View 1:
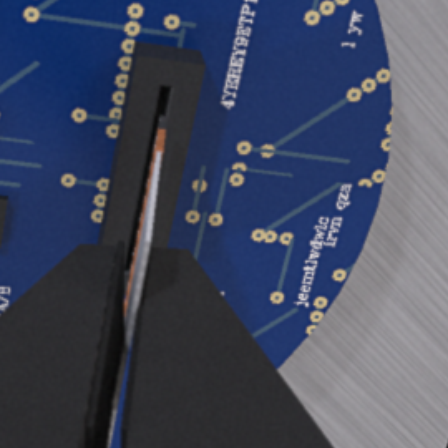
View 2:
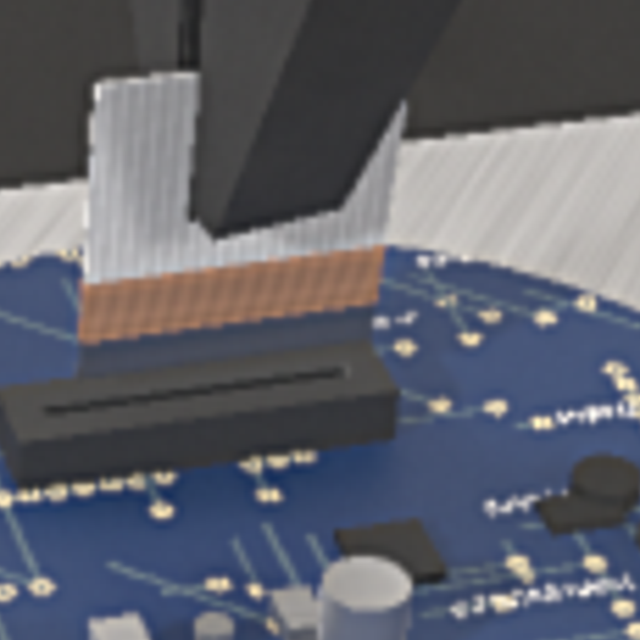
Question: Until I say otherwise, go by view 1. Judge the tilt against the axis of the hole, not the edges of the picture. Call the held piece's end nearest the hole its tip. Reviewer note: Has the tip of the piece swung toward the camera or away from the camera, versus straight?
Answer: The tip has swung 3° away from the camera.
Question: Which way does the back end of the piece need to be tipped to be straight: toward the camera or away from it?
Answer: The back end needs to be tipped away from the camera.
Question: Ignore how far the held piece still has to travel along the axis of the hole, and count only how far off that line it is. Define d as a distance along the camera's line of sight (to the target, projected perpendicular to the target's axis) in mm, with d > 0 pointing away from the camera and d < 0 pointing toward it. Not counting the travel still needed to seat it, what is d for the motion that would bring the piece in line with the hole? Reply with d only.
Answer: -2
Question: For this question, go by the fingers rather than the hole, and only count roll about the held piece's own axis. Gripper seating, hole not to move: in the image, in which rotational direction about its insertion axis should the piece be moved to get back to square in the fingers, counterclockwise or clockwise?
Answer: Counterclockwise
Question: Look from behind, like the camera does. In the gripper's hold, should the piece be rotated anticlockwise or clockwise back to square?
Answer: It should be rotated anticlockwise by 9 degrees.
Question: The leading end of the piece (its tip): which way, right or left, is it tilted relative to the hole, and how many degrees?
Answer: Right, 8°
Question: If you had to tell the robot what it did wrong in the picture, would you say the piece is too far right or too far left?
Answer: I'd say it's too far left.
